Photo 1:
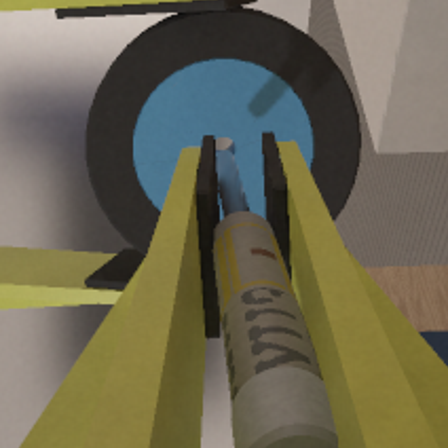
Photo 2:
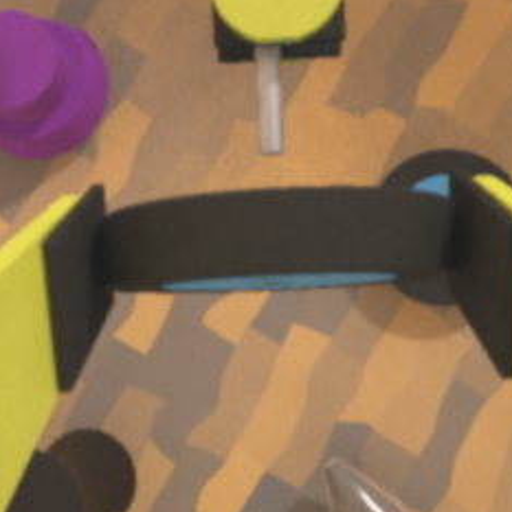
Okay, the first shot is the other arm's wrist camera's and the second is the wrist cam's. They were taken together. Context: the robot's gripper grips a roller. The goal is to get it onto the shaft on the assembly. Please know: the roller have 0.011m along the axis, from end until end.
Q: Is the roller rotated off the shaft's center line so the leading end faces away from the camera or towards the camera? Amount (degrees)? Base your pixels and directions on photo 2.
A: 0 degrees
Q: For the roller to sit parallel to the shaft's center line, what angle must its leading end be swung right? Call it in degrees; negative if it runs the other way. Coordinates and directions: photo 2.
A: 0
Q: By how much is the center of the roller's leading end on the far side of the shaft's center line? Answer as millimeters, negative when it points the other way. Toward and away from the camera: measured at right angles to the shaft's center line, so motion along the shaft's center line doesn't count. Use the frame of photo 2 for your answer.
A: 0.4
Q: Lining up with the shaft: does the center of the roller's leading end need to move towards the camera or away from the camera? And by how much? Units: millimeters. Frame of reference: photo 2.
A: towards, 0.4 mm
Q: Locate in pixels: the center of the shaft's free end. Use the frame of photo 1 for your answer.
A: (224, 160)
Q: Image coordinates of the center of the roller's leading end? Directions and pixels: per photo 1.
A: (223, 149)
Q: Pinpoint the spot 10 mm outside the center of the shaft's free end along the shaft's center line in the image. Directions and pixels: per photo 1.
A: (221, 149)
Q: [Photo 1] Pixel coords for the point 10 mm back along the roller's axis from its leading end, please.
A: (221, 140)
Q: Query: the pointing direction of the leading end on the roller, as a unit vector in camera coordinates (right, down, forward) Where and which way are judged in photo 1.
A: [0.00, 0.26, -0.97]
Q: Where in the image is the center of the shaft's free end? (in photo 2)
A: (272, 153)
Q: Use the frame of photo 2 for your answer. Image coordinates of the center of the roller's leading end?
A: (275, 214)
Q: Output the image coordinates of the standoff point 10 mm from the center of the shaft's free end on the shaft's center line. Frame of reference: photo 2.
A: (274, 213)
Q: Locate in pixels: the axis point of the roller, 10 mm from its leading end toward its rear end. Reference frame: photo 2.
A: (278, 274)
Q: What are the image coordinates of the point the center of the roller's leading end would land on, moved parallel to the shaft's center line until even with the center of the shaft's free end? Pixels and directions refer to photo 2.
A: (272, 154)
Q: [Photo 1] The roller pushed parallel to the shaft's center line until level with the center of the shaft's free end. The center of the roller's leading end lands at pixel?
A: (226, 160)
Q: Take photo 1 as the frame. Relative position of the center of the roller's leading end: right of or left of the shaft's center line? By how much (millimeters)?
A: right, 0.4 mm
